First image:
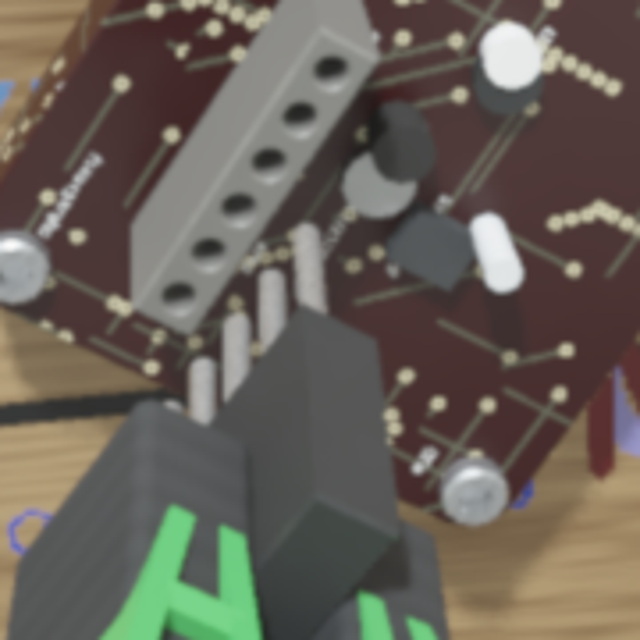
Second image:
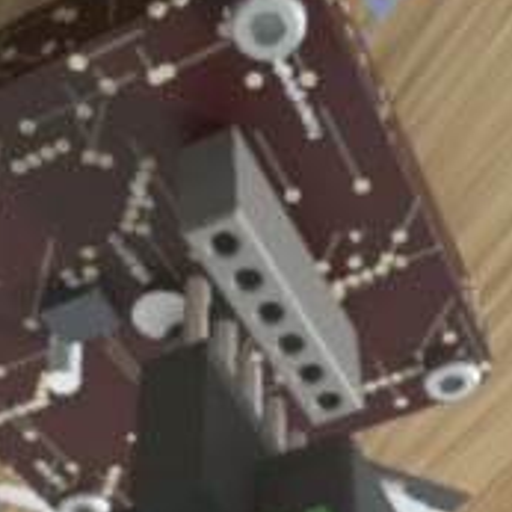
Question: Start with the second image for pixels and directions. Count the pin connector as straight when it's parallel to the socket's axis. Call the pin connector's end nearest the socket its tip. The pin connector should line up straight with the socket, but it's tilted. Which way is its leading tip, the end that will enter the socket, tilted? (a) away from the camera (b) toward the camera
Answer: a
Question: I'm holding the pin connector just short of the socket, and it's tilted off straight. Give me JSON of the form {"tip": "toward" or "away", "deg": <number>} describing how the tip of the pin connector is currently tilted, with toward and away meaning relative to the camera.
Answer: {"tip": "away", "deg": 6}
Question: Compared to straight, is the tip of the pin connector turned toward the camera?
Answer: No
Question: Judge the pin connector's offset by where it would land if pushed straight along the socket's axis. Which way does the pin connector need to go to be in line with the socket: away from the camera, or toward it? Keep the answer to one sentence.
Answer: It needs to go away from the camera.
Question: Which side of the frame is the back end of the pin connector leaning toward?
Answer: Left
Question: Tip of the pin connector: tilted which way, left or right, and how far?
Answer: 2° to the right
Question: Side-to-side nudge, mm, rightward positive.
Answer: 2.2 mm
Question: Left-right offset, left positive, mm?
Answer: 2.2 mm
